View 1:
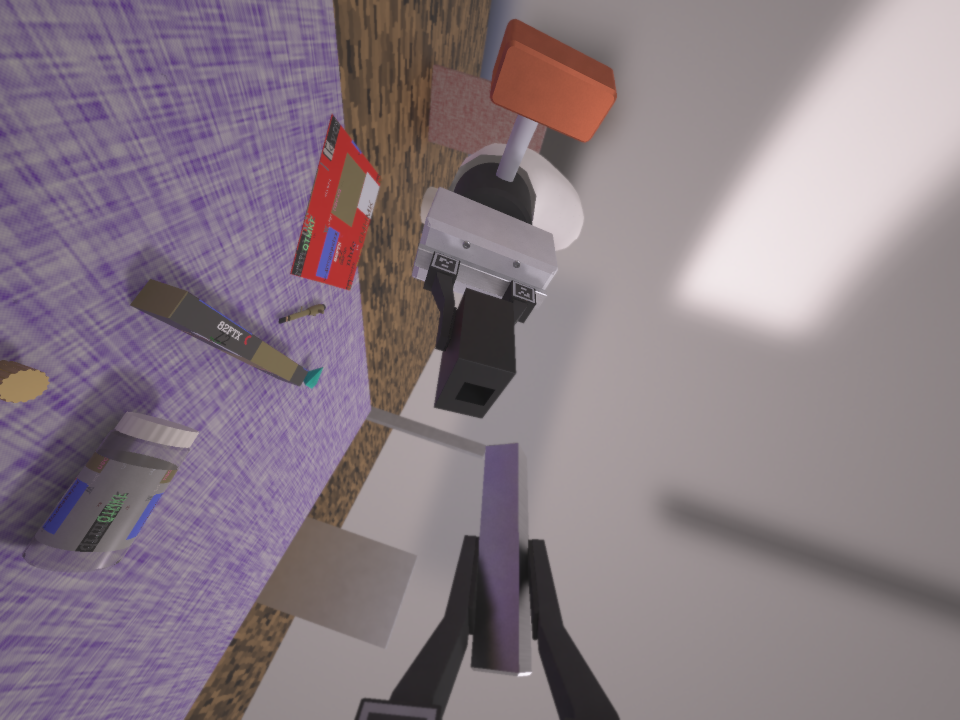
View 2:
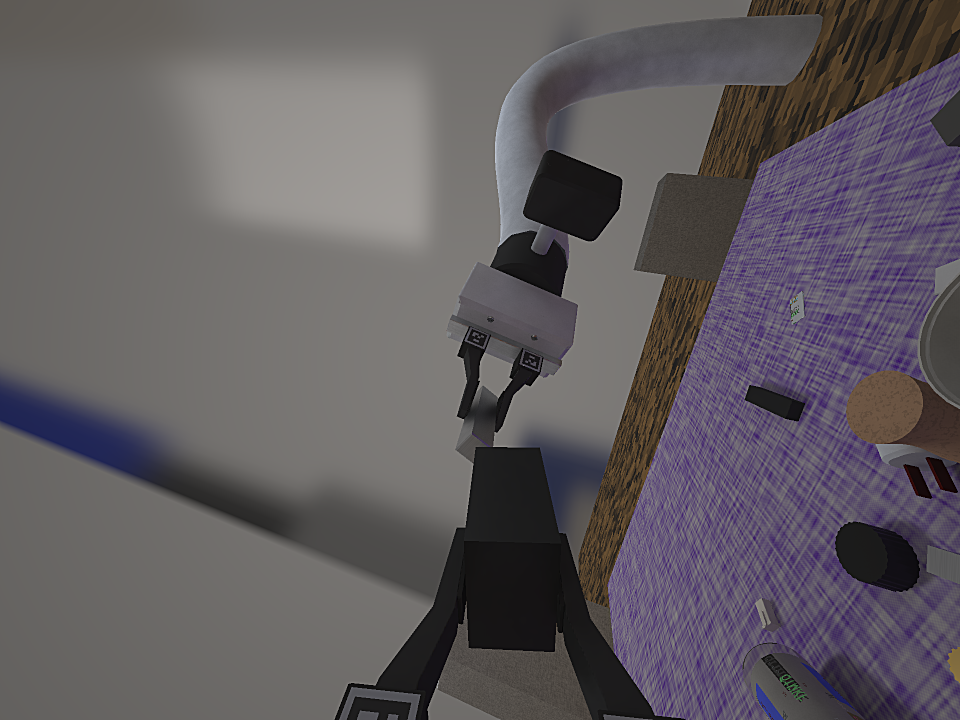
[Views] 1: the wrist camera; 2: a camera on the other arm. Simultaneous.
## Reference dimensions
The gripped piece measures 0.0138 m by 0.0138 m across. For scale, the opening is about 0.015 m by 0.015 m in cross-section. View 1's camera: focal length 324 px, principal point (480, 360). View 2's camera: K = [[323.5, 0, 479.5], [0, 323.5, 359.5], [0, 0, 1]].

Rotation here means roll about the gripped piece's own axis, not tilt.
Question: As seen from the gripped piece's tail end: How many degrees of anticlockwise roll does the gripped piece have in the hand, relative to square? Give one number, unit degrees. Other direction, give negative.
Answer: 17

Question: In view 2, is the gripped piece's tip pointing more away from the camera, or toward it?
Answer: toward

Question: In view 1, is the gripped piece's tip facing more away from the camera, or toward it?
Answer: away
